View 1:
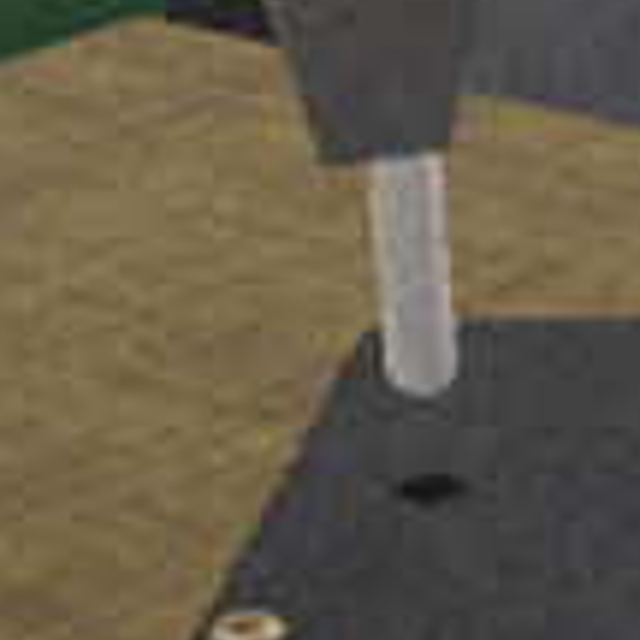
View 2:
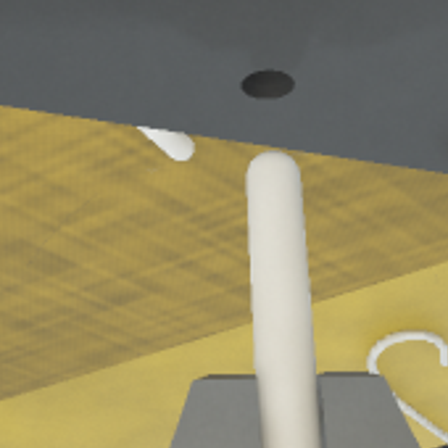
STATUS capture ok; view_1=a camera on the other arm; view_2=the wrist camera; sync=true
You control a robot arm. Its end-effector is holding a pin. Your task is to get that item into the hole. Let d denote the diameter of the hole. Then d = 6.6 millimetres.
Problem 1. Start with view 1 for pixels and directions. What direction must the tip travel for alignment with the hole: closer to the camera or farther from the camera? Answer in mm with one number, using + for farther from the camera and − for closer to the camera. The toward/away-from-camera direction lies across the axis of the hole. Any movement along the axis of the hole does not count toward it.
0

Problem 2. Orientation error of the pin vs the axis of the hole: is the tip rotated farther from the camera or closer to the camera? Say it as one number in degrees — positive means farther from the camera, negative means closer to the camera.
0
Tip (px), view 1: (423, 393)
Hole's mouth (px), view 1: (430, 488)
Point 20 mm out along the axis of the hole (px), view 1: (415, 280)
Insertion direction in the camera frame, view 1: [0.05, 0.90, 0.44]
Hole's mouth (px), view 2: (267, 85)
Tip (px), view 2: (271, 154)
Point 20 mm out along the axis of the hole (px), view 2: (277, 244)
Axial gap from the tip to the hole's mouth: 9 mm
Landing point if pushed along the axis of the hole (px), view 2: (267, 85)
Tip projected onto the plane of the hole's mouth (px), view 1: (430, 488)
